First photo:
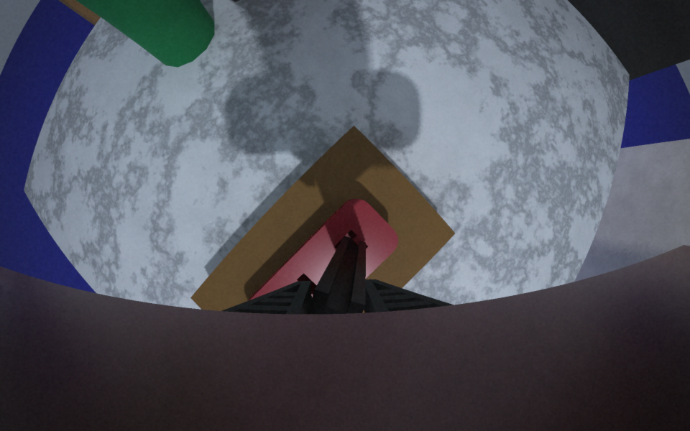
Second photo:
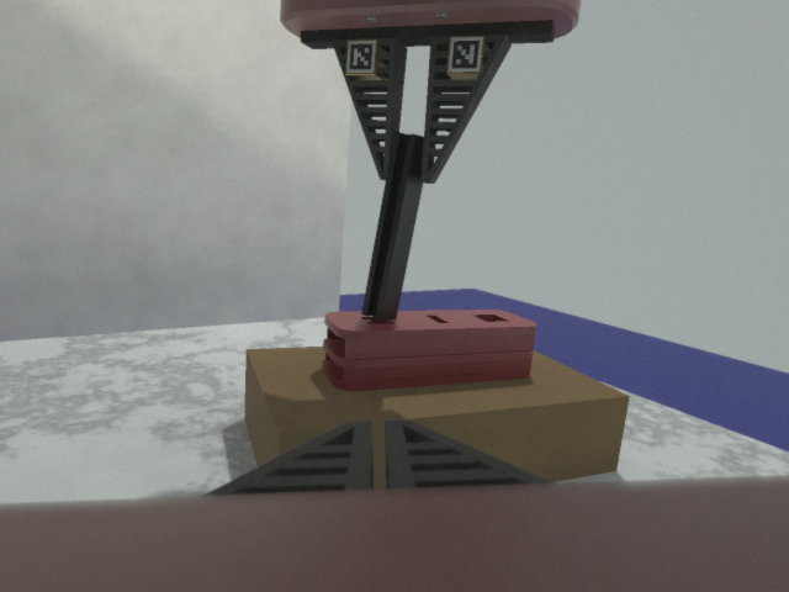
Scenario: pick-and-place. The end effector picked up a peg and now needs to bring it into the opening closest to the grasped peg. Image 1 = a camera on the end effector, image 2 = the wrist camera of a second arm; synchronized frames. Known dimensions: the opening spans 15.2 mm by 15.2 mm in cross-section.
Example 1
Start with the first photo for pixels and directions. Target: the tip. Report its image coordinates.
[351, 249]
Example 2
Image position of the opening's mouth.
[351, 246]
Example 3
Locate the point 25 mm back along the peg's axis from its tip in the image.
[349, 258]
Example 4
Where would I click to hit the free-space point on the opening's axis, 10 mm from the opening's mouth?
[352, 249]
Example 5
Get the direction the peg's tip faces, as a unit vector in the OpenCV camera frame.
[0.08, -0.07, 0.99]
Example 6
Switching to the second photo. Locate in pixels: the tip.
[378, 316]
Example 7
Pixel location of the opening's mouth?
[377, 320]
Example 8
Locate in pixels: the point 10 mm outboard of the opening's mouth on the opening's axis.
[379, 302]
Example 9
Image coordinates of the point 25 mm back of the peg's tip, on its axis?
[387, 273]
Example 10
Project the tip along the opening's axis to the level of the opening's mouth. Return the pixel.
[378, 319]
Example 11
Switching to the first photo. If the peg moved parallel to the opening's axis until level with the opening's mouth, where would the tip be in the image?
[351, 249]
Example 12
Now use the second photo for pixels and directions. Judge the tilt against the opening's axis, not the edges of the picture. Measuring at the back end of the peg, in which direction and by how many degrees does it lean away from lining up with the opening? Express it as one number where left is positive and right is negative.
-6°
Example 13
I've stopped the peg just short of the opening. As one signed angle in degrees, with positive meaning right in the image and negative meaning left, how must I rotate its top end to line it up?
-6°
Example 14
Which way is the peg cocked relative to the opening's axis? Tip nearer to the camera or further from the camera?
Further
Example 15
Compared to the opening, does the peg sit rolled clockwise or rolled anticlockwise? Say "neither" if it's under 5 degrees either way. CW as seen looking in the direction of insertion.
Anticlockwise
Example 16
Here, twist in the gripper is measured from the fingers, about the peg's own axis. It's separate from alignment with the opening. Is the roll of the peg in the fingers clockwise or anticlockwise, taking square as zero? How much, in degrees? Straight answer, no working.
18 degrees clockwise
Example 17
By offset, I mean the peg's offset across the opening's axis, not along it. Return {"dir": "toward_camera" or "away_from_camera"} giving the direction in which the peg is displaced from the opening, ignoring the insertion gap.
{"dir": "away_from_camera"}
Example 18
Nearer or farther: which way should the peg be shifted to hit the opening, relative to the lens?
Nearer
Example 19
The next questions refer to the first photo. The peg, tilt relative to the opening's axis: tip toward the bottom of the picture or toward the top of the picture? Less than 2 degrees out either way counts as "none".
none
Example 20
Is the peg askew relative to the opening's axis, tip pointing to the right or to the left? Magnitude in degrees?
7 degrees right
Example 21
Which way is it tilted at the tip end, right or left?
right
